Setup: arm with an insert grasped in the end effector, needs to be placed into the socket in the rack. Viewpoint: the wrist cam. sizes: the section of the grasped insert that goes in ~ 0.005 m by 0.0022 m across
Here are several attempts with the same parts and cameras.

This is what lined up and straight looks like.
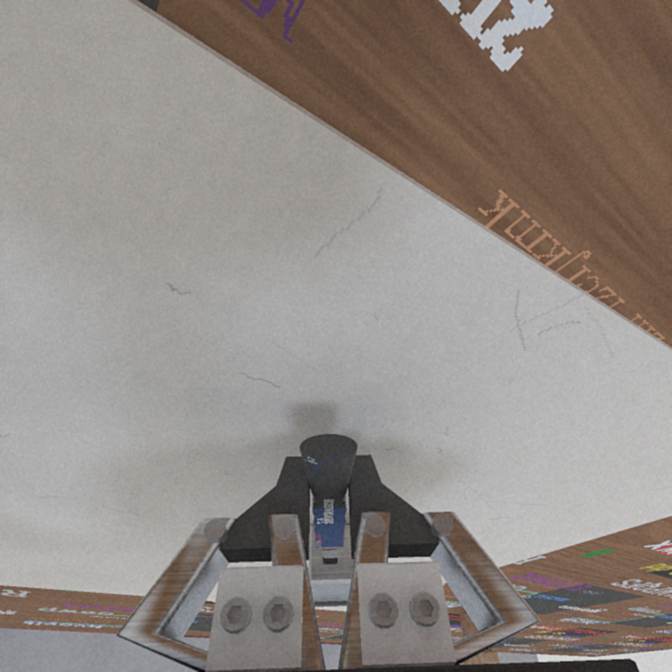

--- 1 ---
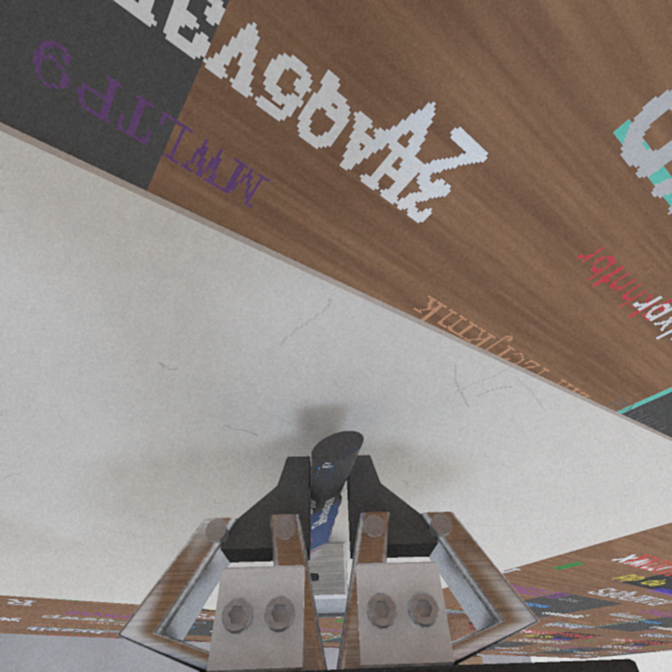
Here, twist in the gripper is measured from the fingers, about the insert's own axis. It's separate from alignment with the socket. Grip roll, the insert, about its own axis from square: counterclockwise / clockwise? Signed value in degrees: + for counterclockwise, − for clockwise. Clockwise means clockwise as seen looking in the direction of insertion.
26
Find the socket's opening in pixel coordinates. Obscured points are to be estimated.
[312, 577]
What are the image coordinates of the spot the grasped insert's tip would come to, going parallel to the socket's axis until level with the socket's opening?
[314, 574]
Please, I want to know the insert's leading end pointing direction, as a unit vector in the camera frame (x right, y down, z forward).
[-0.11, 0.67, 0.73]

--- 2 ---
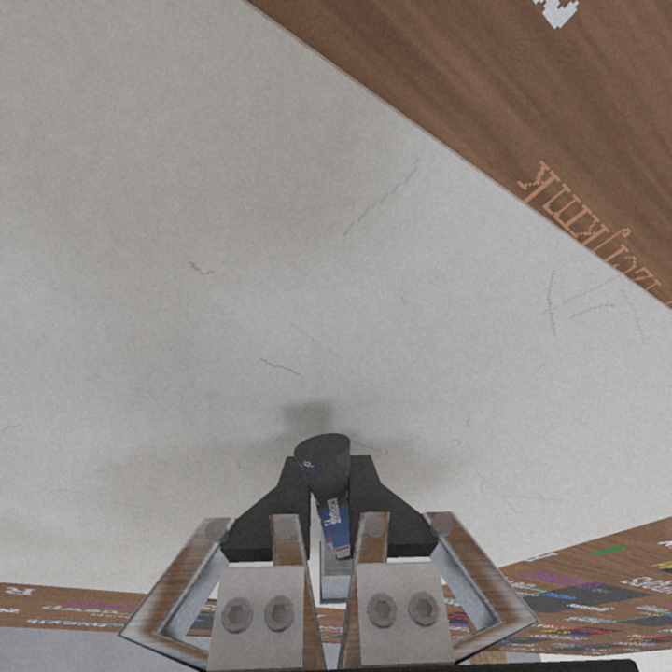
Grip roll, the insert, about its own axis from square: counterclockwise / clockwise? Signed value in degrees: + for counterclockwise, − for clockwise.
11
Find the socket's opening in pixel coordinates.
[343, 555]
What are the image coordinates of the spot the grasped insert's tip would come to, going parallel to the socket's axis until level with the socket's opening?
[343, 556]
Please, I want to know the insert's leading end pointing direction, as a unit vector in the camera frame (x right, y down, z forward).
[0.06, 0.67, 0.74]

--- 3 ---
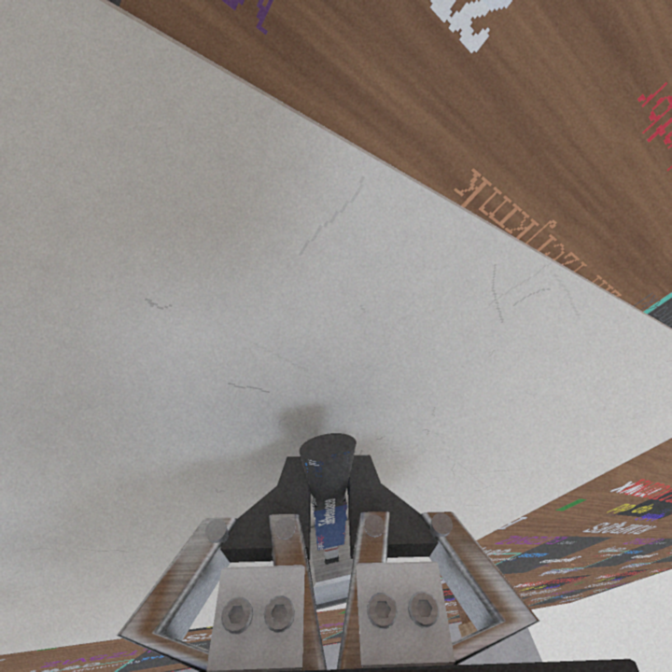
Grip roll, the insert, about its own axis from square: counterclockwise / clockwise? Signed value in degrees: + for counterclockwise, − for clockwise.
10
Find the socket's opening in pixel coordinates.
[331, 558]
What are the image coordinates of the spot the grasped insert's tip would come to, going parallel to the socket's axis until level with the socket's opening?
[331, 559]
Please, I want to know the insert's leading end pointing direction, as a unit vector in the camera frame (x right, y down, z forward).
[0.00, 0.67, 0.74]
